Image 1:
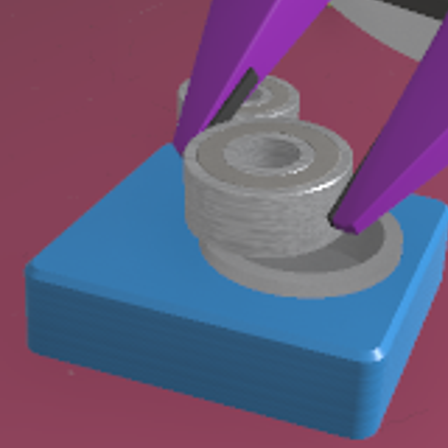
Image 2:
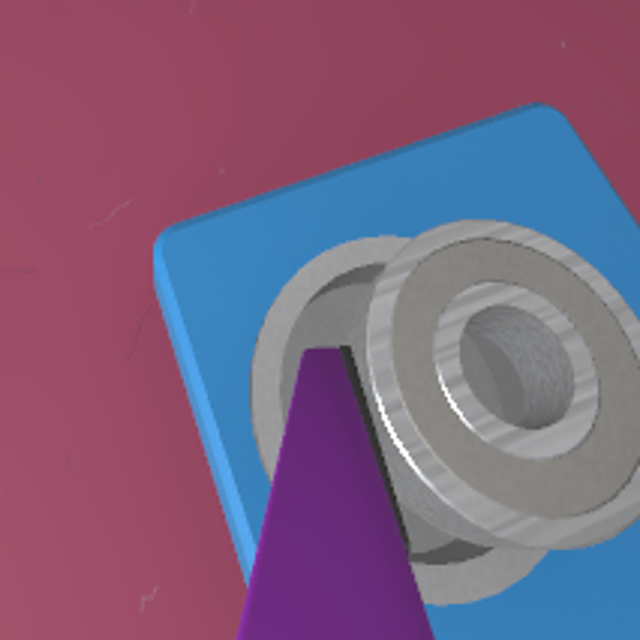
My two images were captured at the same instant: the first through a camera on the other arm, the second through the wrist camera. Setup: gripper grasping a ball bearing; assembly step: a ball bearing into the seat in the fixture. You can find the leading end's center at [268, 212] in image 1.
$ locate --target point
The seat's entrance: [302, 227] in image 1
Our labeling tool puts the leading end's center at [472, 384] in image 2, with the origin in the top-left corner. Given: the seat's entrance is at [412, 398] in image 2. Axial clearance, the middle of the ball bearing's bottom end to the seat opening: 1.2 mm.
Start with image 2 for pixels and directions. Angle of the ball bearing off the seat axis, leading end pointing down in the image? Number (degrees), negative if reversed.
3
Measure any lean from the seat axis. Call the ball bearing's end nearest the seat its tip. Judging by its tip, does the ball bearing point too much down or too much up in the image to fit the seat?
down
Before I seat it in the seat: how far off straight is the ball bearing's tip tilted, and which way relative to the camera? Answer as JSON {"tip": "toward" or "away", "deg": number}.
{"tip": "toward", "deg": 2}
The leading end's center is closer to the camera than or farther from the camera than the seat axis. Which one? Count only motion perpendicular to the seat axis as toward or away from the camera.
Farther
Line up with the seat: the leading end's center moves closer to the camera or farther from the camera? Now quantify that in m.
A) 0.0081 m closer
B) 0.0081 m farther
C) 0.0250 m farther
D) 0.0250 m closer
A
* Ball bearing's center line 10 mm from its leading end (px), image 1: [268, 170]
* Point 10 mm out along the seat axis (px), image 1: [305, 185]
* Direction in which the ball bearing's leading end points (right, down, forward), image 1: [-0.05, 0.90, 0.43]
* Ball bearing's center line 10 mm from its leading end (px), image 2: [502, 370]
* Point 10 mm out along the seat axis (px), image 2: [436, 391]
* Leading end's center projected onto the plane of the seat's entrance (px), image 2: [469, 385]
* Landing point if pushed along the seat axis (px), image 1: [267, 217]
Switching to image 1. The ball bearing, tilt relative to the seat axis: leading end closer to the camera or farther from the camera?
Farther
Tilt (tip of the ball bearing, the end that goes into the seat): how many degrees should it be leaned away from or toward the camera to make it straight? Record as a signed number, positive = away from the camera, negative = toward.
-2°
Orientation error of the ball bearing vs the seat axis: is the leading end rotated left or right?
Right
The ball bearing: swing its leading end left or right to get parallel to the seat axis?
Left
